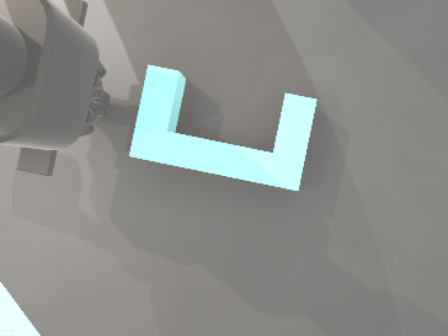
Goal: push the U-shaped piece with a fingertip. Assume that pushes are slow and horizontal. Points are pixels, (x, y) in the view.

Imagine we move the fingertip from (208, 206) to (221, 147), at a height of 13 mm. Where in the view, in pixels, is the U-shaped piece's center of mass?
(222, 140)

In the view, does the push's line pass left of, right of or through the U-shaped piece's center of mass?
Through it

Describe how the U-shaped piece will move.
It slides along with almost no turn.
